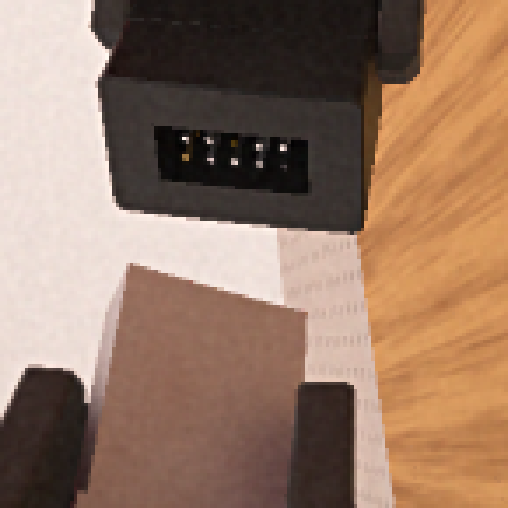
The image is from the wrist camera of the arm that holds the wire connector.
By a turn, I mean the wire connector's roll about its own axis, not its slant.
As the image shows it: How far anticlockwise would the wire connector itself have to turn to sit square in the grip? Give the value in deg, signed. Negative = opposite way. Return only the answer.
22
